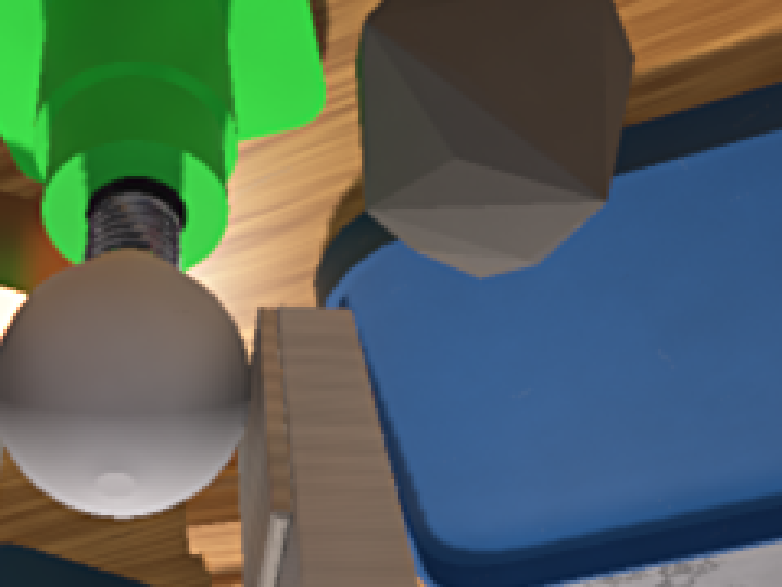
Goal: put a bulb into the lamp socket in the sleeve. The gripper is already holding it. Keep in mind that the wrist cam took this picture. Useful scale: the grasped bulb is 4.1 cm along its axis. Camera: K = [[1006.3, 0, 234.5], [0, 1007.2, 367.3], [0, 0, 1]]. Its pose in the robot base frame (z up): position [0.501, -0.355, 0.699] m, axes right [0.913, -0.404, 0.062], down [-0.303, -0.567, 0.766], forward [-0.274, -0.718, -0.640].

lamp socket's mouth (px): (136, 216)
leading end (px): (134, 229)
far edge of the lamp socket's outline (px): (136, 253)
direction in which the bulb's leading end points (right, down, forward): [-0.03, -0.69, 0.72]
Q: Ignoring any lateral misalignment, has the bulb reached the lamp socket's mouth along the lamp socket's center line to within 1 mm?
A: yes
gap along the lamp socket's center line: 0.8 mm
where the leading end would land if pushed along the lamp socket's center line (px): (134, 225)
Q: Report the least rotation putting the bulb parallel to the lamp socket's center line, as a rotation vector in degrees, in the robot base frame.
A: [7, -1, 0]
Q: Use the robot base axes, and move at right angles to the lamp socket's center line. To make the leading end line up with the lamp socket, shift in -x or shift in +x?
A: +x
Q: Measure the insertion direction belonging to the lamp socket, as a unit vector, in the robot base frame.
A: [0.00, 0.00, -1.00]
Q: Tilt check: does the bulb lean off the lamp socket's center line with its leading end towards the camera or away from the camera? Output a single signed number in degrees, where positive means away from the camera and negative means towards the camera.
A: +6.2
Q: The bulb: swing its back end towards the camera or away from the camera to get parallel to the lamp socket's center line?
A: away
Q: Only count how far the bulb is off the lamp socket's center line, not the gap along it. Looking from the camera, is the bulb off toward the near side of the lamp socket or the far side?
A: Far side
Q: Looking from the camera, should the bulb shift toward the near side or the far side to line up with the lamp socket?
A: Near side
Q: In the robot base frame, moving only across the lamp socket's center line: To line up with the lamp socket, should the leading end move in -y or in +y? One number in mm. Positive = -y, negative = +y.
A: -1.3
